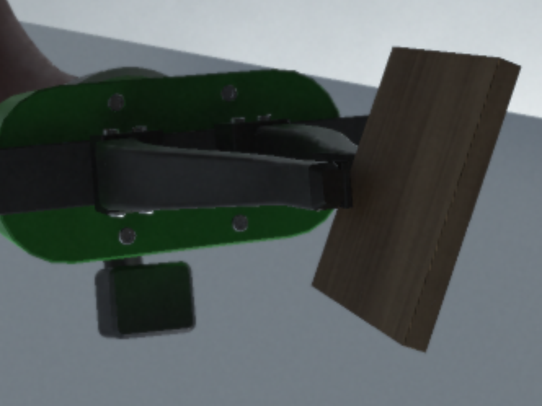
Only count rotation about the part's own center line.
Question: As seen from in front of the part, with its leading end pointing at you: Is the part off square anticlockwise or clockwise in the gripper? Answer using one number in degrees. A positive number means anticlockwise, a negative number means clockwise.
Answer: -23
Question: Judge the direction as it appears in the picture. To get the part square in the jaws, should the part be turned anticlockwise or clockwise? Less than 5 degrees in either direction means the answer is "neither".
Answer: Anticlockwise
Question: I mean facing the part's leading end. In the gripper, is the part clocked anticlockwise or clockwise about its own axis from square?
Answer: Clockwise
